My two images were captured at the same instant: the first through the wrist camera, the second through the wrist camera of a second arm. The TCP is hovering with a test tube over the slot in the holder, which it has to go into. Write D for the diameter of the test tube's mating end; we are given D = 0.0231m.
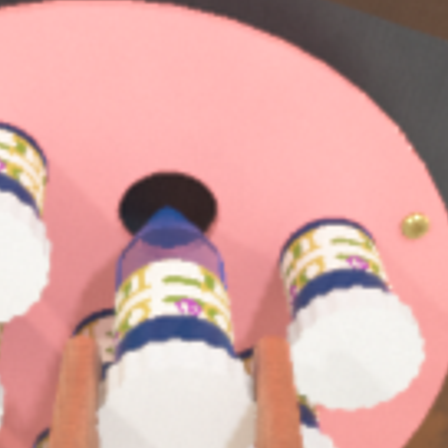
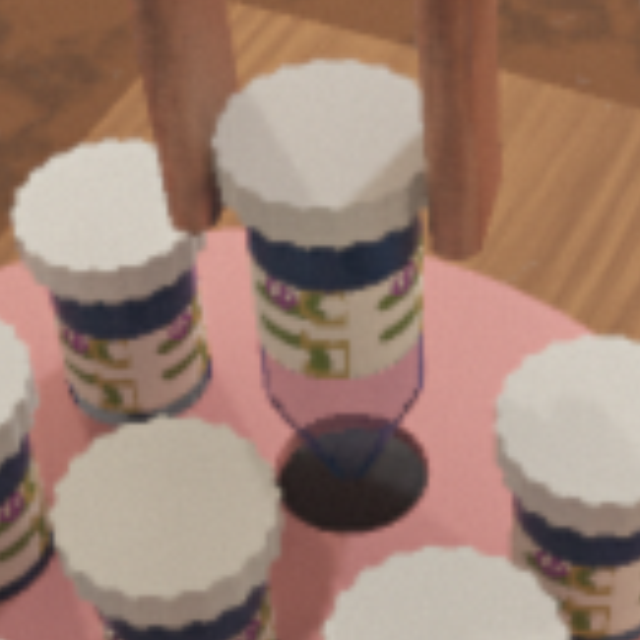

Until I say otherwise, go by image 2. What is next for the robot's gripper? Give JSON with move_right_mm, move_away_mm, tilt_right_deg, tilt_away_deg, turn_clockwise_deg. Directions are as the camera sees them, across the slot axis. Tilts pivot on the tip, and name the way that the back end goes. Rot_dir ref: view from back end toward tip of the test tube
{"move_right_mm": 0.2, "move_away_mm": -0.1, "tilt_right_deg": 0, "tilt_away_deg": 0, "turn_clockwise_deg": 0}

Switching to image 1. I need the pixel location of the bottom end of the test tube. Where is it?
[167, 218]

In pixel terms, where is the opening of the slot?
[168, 215]

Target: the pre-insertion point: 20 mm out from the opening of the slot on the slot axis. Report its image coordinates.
[170, 266]

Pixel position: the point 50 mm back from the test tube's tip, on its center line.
[174, 365]

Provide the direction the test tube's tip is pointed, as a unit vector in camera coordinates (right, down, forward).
[-0.04, -0.60, 0.80]

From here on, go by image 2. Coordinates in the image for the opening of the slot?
[351, 472]

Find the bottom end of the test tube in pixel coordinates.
[349, 465]

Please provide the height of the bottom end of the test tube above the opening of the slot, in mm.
1.4 mm

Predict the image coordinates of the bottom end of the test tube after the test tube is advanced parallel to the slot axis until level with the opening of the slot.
[350, 471]

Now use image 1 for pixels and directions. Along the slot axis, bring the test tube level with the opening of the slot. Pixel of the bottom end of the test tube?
[167, 215]
